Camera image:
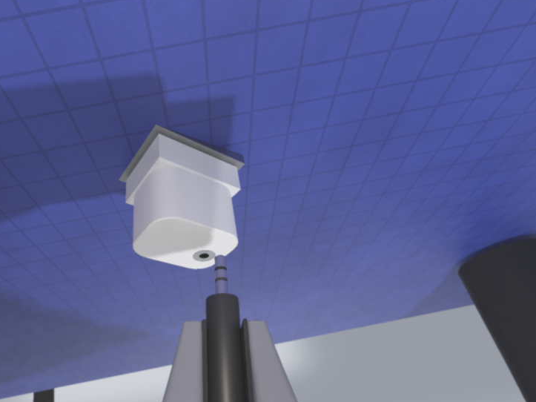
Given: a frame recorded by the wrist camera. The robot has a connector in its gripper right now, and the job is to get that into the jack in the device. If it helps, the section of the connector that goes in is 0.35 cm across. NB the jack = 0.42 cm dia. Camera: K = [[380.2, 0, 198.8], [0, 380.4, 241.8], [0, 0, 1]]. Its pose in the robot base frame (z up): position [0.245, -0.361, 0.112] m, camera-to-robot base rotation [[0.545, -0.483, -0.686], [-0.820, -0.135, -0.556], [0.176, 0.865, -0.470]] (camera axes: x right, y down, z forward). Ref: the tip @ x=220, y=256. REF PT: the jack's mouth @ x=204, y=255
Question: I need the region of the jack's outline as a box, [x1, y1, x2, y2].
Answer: [199, 253, 209, 258]

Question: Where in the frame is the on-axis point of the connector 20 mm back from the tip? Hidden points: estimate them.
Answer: x=223, y=320

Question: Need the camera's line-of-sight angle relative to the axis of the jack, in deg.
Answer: 59.7

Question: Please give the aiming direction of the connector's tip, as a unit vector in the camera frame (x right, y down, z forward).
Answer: [-0.01, -0.84, 0.54]

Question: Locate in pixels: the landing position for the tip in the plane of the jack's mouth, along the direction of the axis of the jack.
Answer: x=213, y=196

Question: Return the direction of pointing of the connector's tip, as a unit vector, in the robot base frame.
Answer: [0.03, -0.18, -0.98]

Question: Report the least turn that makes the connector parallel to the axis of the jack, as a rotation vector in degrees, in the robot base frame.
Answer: [3, 2, 0]

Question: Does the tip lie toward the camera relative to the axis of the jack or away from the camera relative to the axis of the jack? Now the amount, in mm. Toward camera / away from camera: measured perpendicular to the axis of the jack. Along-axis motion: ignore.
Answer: 37.9 mm toward

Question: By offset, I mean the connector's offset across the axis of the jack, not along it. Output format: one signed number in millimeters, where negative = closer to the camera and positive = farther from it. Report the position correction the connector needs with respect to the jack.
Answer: 37.9

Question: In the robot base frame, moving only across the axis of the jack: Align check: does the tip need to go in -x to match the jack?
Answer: yes

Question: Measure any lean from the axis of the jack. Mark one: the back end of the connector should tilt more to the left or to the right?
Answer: right

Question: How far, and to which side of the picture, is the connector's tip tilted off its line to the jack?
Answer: 3.6° to the right

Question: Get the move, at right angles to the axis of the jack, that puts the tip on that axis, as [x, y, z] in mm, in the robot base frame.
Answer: [-33.4, -18.6, 2.3]

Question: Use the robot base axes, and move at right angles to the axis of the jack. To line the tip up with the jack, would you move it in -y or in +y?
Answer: -y
